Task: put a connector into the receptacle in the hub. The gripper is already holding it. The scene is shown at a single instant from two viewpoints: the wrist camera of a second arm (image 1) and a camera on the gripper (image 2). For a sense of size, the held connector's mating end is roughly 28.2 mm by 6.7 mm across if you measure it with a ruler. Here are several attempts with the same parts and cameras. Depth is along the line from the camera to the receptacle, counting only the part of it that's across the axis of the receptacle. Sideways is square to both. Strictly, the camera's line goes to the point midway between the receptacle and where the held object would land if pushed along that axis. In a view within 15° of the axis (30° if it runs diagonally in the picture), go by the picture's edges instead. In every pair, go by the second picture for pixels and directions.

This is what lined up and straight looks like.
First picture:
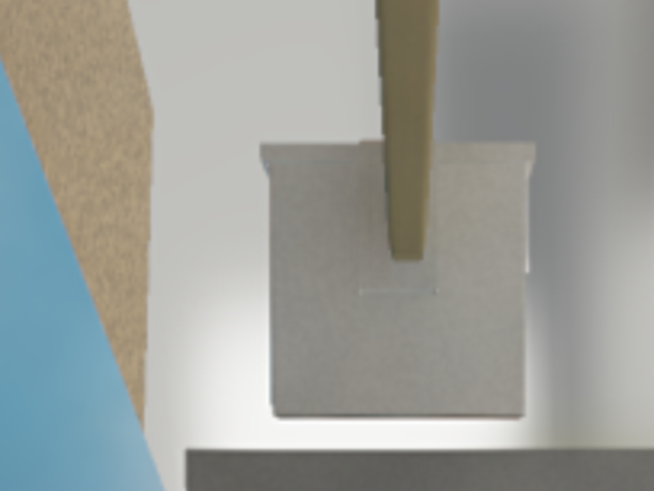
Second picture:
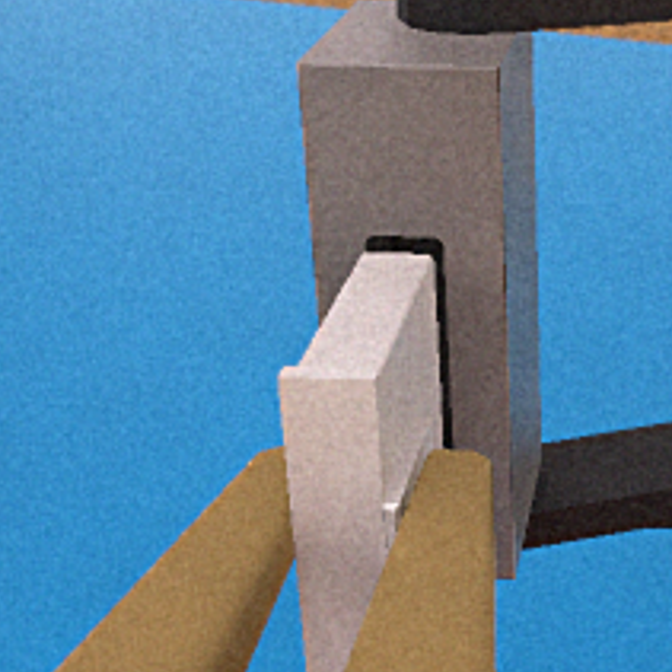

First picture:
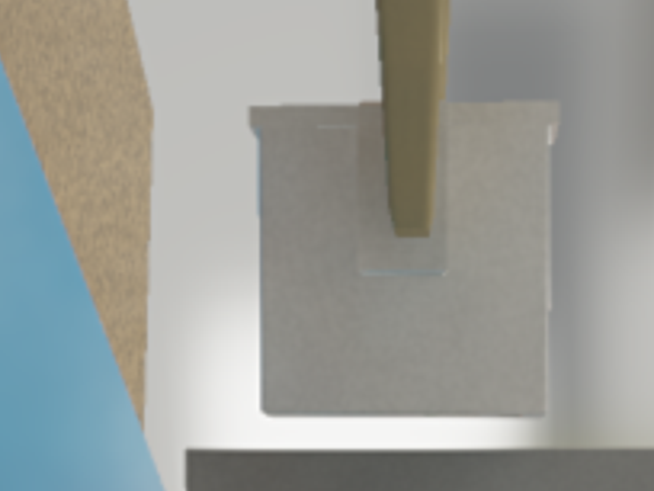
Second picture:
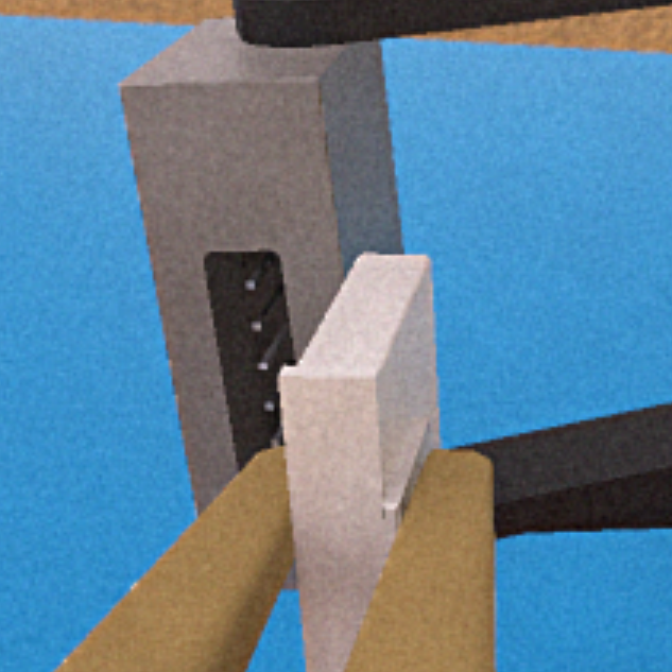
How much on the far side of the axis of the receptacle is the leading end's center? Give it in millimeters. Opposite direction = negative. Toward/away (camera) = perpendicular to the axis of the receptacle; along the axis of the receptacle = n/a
-8.0
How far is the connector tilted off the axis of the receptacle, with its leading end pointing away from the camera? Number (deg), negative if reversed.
0.4
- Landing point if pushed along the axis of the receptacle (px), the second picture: (408, 382)

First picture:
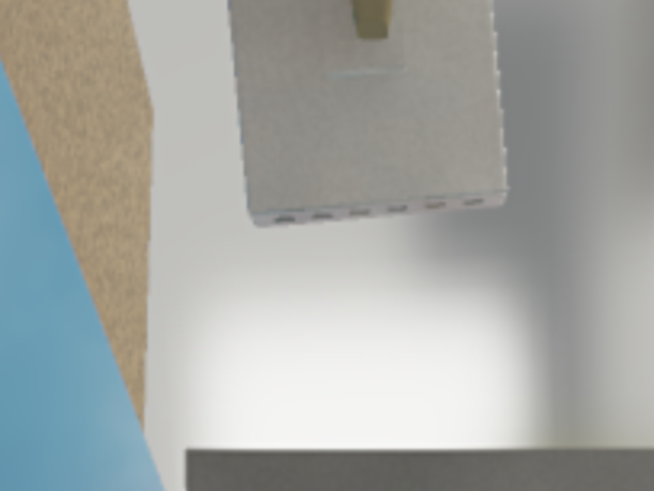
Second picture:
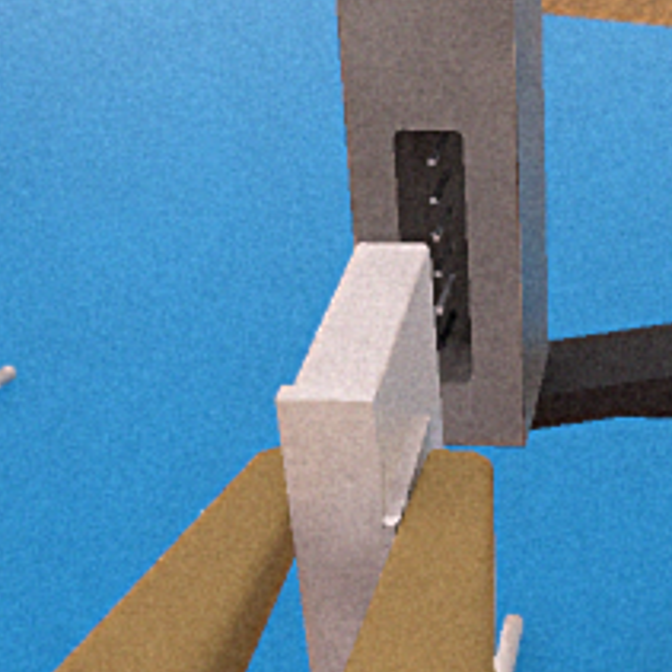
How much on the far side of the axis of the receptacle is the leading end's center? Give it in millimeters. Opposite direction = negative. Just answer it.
1.5
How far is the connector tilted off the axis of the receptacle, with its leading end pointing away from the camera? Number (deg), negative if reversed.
-4.6
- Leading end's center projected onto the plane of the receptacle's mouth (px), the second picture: (446, 280)

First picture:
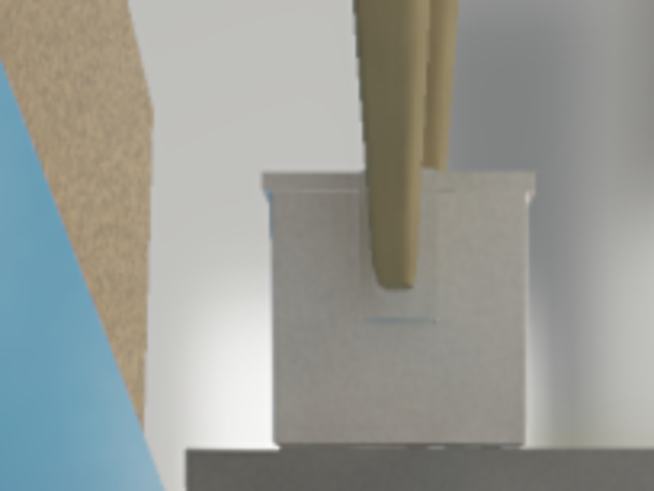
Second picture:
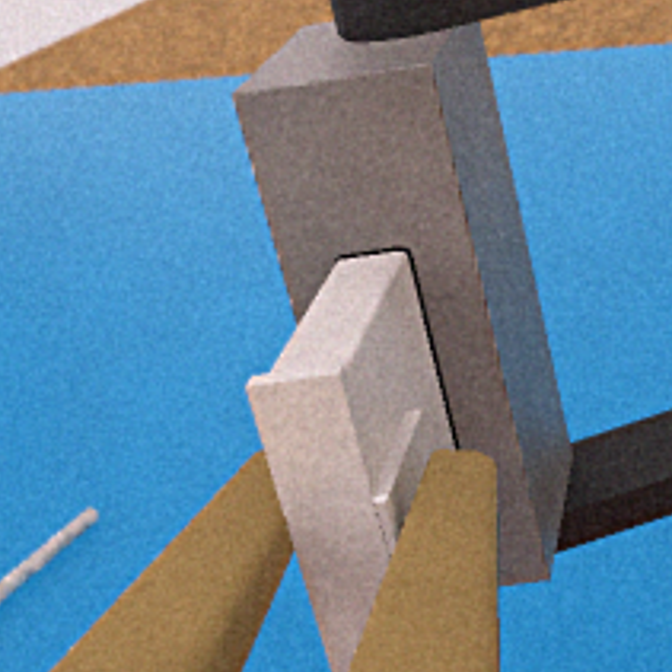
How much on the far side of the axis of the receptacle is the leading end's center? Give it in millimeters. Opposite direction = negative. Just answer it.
-0.1
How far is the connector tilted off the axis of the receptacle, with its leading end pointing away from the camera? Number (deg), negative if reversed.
0.1
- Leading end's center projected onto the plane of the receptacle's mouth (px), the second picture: (407, 392)
